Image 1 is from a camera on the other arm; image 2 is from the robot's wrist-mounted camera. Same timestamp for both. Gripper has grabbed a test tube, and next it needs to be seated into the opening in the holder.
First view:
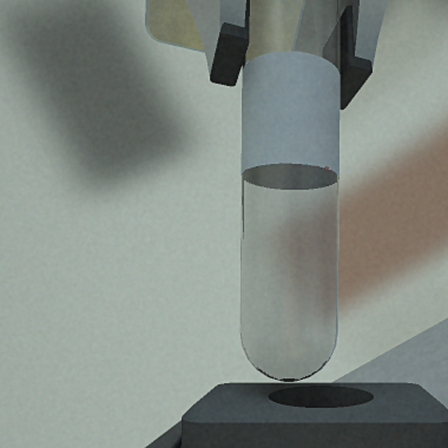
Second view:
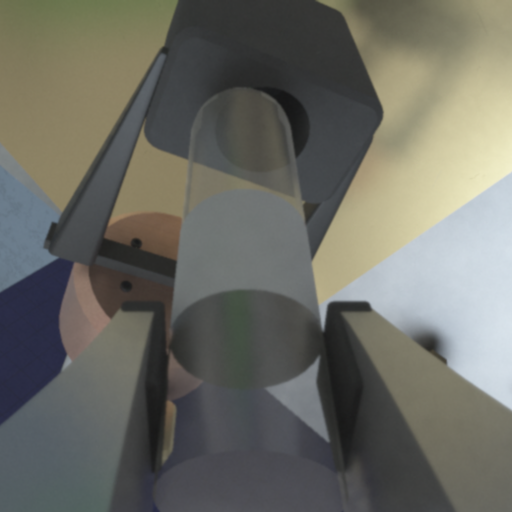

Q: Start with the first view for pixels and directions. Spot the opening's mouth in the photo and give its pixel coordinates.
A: (321, 395)
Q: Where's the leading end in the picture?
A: (289, 380)
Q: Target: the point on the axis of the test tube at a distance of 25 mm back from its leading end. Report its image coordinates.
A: (289, 286)
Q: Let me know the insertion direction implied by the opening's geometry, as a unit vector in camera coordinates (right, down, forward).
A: [0.00, 1.00, -0.01]
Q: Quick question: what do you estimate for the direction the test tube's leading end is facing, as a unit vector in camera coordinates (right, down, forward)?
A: [-0.01, 1.00, -0.01]
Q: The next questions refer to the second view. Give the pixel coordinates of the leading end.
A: (240, 116)
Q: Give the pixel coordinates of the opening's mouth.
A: (262, 131)
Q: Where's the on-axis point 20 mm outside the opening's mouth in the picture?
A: (265, 169)
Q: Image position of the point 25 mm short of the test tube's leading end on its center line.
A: (241, 165)
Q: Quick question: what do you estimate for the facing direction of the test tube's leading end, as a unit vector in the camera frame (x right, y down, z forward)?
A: [0.03, -0.67, 0.74]
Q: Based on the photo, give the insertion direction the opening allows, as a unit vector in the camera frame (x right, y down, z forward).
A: [0.04, -0.67, 0.74]
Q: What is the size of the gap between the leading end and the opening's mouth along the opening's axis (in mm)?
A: 3.3
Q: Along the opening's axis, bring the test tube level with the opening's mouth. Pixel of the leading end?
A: (240, 110)
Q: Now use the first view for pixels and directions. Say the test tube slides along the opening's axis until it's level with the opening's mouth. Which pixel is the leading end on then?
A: (289, 392)
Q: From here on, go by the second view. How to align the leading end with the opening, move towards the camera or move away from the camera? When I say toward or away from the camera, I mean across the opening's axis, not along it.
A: Away
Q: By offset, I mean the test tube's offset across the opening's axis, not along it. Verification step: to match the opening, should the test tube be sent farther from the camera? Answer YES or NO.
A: YES
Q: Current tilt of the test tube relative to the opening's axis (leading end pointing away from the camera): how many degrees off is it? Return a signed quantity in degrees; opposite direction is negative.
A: -0.4
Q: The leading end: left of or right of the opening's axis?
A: Left
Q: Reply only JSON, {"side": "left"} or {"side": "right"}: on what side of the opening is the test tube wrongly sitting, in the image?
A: {"side": "left"}
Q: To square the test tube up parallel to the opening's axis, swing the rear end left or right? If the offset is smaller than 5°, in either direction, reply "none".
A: none
